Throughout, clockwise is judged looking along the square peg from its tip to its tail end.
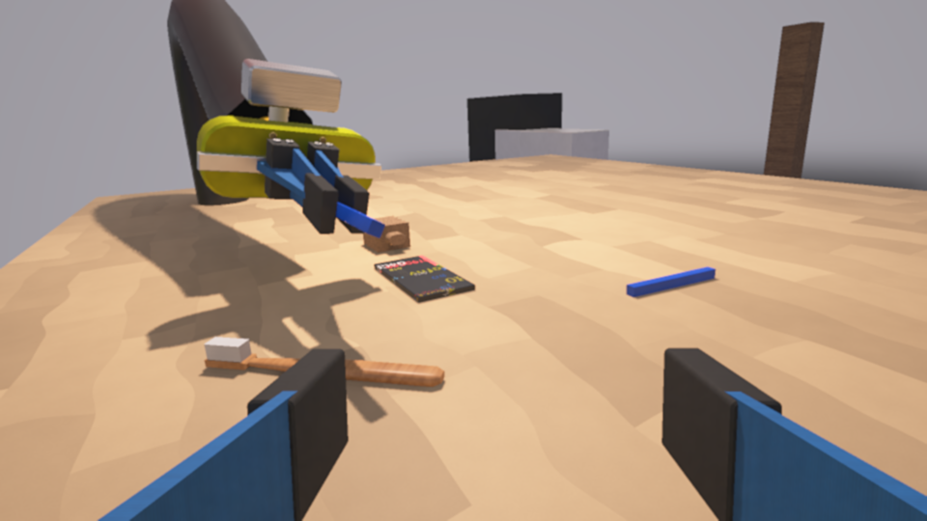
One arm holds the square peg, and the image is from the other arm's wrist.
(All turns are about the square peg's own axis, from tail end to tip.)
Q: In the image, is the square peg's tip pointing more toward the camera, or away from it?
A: Toward
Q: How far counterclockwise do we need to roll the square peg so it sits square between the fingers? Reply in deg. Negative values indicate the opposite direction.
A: 20
